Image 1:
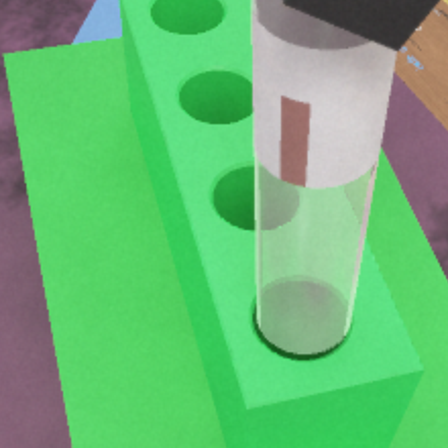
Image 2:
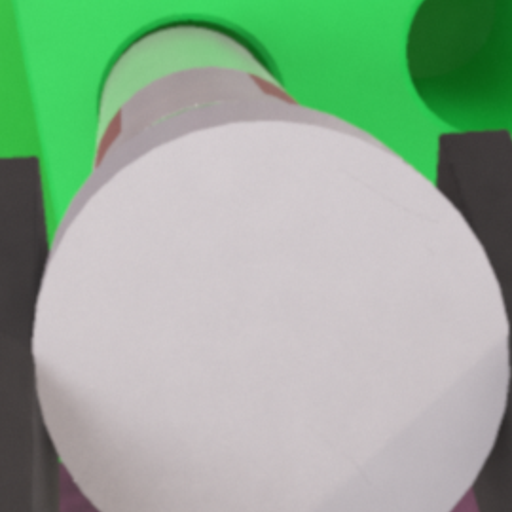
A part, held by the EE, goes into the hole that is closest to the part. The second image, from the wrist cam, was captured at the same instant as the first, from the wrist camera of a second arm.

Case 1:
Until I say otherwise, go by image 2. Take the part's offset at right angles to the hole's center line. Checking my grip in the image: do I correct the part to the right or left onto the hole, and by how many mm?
Right, 1 mm
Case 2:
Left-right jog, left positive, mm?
-1 mm
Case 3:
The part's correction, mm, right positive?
1 mm
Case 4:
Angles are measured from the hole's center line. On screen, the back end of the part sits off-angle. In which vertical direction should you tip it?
Down
